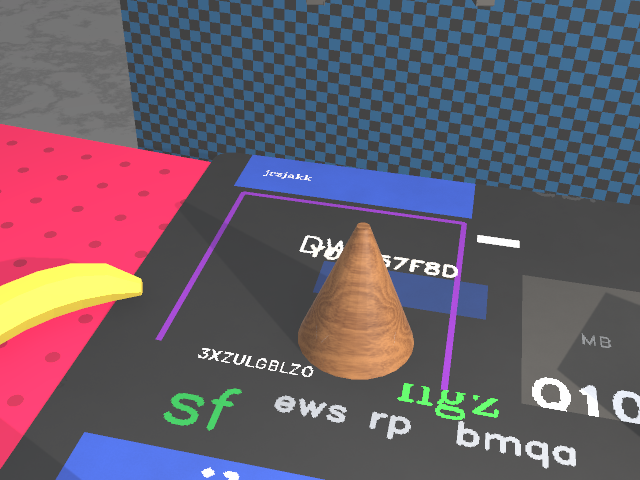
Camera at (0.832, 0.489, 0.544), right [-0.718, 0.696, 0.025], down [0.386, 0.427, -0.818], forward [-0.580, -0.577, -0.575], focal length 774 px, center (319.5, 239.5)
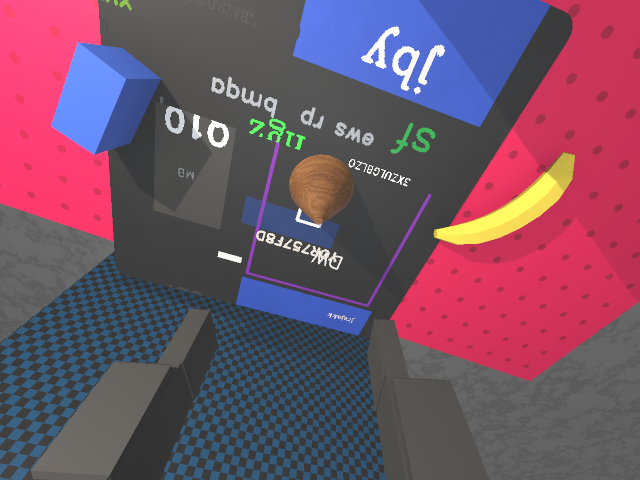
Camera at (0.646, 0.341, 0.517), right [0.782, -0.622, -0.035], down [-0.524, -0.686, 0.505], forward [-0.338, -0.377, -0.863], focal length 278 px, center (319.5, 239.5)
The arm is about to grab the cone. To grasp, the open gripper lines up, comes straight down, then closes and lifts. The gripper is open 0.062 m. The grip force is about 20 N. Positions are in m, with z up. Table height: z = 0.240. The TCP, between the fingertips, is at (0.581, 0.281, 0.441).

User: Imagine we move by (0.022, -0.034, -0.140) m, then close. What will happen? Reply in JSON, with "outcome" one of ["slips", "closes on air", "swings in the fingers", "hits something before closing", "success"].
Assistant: {"outcome": "hits something before closing"}
